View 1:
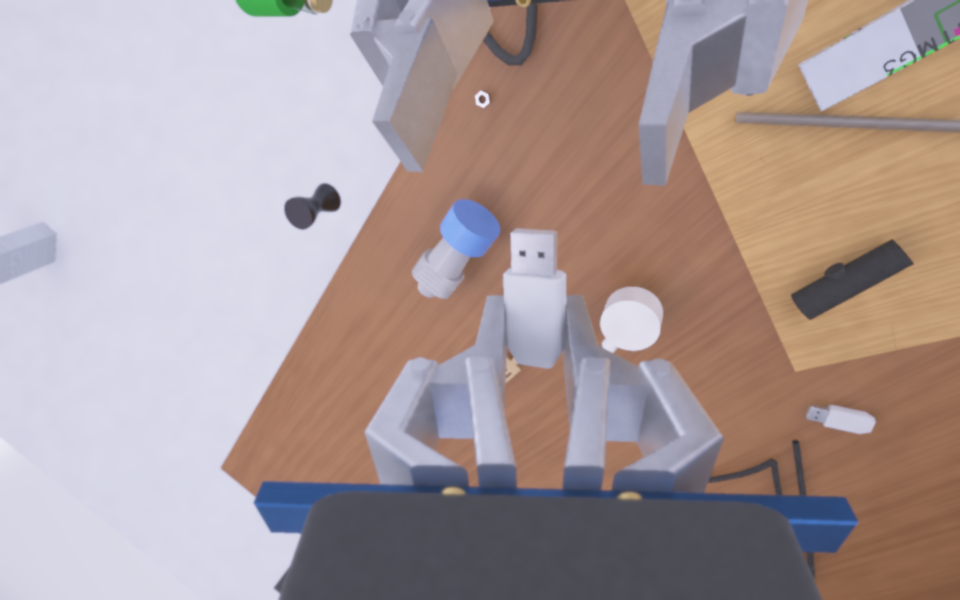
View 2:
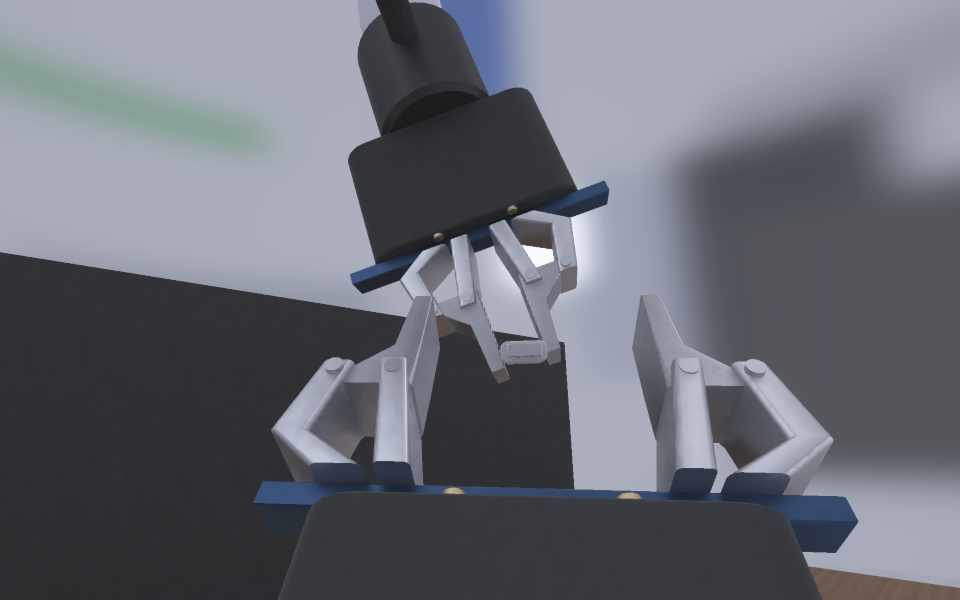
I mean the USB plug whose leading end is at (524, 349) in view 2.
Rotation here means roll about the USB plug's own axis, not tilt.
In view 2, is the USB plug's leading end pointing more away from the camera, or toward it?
toward
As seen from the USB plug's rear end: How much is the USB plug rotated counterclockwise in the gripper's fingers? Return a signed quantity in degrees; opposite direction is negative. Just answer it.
17.6
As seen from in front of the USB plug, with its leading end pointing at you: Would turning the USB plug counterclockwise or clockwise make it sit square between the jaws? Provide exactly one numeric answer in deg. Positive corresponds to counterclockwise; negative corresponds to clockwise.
17.6
